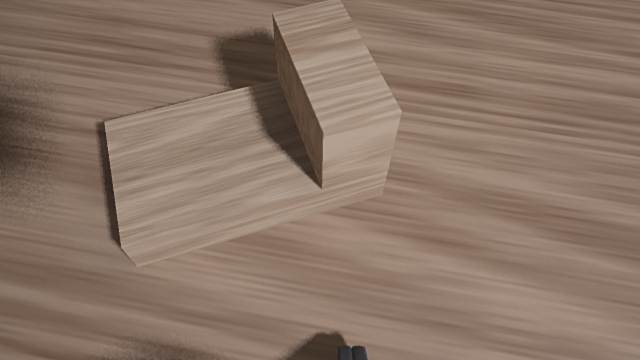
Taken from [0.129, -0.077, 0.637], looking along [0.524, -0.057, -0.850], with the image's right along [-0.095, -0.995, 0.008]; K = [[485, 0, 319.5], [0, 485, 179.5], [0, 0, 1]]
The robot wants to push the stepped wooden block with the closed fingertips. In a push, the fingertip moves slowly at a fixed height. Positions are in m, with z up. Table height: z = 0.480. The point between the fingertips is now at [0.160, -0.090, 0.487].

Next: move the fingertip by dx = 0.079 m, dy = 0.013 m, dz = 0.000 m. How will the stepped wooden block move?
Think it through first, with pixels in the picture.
The push goes from [351, 354] to [291, 143].
In the picture, it goes mostly up.
The center of mass is at [272, 137]. Projected to the push's height, it's at [274, 152].
The push's line passes right of the center of mass.
Pushing up, right of the center of mass, turns it counterclockwise.
Answer: It slides, and turns counterclockwise by about 15° (seen from above).
